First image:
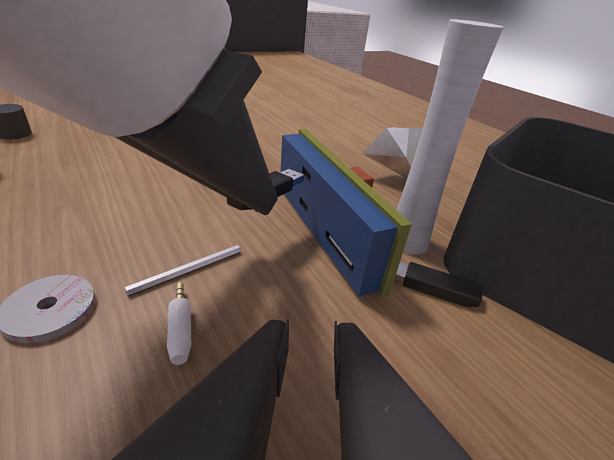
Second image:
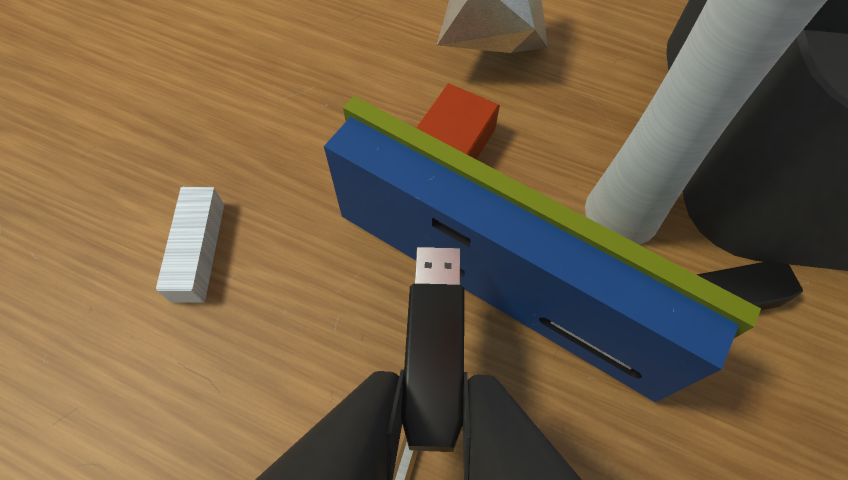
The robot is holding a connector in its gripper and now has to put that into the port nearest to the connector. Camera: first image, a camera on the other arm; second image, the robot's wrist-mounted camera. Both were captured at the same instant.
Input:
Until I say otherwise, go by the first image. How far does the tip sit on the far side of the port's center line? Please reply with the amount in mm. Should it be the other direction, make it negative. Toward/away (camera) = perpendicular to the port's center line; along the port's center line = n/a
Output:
-0.3
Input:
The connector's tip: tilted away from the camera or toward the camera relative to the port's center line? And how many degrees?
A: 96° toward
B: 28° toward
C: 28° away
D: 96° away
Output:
C
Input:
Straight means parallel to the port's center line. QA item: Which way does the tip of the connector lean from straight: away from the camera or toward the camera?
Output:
The tip leans 28° away from the camera.
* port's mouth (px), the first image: [306, 173]
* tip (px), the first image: [296, 175]
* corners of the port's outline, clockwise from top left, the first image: [302, 165], [311, 174], [310, 182], [302, 173]
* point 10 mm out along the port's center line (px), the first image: [291, 175]
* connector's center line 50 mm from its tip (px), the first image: [236, 201]
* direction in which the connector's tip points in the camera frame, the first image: [0.58, -0.37, 0.73]
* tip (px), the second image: [438, 251]
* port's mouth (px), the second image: [450, 232]
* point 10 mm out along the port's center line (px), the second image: [431, 259]
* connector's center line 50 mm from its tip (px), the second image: [431, 441]
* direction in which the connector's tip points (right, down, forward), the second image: [0.04, -0.85, 0.52]
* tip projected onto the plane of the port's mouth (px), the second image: [451, 232]
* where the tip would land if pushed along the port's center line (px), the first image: [306, 173]
